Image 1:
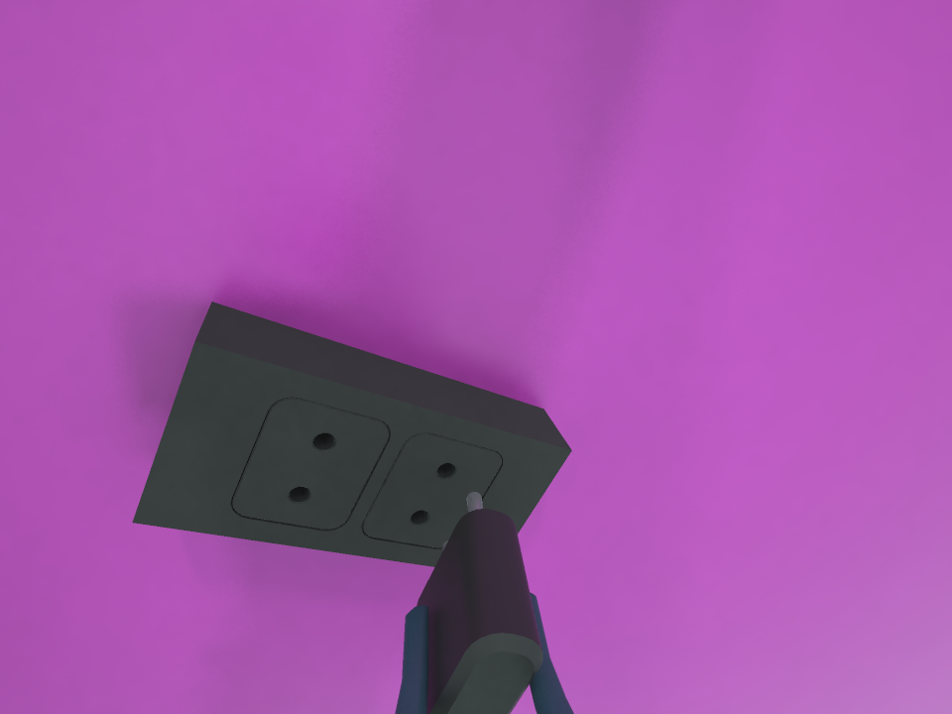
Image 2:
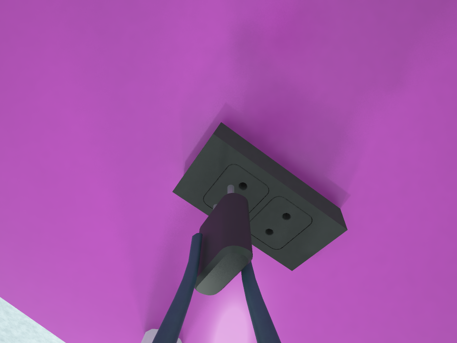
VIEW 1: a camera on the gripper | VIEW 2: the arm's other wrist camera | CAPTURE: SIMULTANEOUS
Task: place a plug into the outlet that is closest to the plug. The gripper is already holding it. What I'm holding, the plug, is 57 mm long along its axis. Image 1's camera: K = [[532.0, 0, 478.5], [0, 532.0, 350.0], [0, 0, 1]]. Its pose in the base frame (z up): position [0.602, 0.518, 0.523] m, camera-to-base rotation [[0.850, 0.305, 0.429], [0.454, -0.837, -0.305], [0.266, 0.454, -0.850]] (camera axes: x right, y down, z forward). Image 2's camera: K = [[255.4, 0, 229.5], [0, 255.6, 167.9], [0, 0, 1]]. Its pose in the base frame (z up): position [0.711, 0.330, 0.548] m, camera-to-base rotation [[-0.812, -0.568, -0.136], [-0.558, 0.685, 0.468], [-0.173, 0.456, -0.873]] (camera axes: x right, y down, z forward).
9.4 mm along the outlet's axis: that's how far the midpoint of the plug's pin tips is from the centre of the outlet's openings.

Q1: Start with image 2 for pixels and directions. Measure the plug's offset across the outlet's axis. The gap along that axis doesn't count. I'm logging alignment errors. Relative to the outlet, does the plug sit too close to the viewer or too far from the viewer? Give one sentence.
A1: It sits too close to the viewer.
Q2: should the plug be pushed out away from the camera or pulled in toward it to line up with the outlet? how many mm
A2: pushed out away from the camera, 2.6 mm
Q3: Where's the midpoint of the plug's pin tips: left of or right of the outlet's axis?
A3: left
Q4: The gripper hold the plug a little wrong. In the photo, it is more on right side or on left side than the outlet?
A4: Left side
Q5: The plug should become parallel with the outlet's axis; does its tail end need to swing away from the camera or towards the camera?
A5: towards
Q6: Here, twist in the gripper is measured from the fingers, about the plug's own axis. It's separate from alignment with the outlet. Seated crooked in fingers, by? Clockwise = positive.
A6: +30.4°
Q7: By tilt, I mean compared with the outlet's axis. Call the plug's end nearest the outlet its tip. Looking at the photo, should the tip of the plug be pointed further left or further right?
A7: It should be pointed further right.
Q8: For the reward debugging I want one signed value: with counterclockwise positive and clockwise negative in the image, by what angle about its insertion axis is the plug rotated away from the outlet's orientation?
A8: 3.6°
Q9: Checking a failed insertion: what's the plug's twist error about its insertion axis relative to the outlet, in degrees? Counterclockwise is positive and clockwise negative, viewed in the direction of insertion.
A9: 3.6°
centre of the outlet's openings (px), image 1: [433, 495]
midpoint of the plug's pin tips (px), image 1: [461, 521]
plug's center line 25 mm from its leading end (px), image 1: [466, 587]
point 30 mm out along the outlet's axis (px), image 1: [455, 574]
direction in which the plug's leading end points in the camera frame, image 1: [-0.08, -0.38, 0.92]
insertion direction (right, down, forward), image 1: [-0.27, -0.45, 0.85]
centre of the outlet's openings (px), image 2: [234, 195]
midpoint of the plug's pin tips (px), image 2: [223, 196]
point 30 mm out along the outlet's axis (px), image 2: [227, 222]
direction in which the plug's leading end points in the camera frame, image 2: [0.00, -0.56, 0.83]
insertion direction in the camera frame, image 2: [0.17, -0.46, 0.87]
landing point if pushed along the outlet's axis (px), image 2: [226, 189]
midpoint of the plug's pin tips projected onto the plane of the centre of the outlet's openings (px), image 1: [454, 499]
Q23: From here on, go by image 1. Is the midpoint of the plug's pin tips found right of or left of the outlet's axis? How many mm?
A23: 5.8 mm right
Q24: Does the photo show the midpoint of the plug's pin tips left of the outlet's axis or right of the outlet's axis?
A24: right
